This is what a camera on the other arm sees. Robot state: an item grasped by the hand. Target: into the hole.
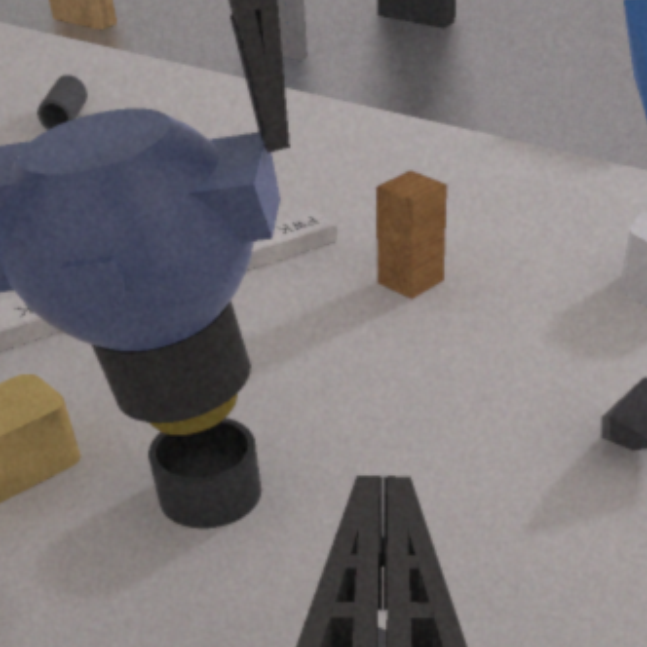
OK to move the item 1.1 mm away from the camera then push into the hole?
Not yet. Swing the item's top 8° right and 2° toward the camera, pivoting on its tip. Then make that move, and slide it straight in.
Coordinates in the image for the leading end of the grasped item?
(193, 406)
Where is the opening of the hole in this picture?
(202, 448)
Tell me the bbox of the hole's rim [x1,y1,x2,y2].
[156, 420, 248, 477]
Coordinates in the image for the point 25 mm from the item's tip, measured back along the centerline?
(161, 321)
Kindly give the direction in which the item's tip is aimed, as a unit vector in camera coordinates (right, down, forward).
[0.14, 0.71, 0.69]
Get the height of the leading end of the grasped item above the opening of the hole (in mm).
14.4 mm
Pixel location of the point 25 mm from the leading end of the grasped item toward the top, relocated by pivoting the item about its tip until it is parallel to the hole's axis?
(177, 320)
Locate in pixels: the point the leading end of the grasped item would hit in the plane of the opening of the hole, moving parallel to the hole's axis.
(201, 450)
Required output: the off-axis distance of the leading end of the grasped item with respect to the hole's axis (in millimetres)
1.1 mm
